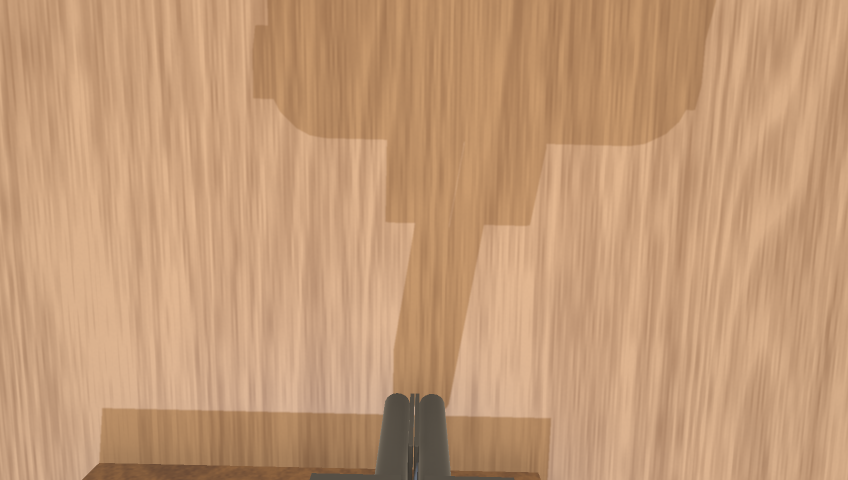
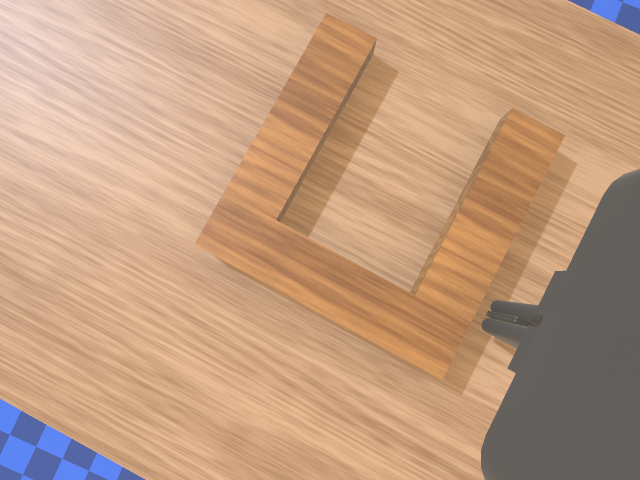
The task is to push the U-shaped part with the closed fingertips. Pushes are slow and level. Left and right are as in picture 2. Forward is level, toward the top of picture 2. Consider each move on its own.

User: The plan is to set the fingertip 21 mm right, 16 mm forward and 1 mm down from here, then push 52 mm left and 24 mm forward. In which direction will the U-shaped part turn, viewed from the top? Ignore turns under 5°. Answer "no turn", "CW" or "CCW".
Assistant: no turn

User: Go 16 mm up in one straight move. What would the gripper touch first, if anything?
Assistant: Nothing

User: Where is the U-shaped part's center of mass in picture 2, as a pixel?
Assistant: (369, 212)

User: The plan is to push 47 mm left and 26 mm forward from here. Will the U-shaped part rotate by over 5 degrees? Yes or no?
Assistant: Yes

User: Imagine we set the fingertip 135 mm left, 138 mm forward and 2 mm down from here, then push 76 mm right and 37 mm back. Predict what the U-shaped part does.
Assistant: It slides, and turns clockwise by about 20° (seen from above).

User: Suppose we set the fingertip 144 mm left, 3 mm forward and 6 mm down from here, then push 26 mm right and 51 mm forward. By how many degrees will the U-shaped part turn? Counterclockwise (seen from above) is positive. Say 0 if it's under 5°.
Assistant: -16

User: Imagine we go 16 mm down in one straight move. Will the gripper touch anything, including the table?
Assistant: Yes

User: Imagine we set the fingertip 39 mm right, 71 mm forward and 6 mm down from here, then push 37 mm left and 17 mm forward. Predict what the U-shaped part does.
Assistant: It slides, and turns counterclockwise by about 15° (seen from above).

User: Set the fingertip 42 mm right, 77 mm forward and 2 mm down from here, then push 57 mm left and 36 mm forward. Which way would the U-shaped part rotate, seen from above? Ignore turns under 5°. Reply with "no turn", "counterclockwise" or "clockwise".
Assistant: counterclockwise
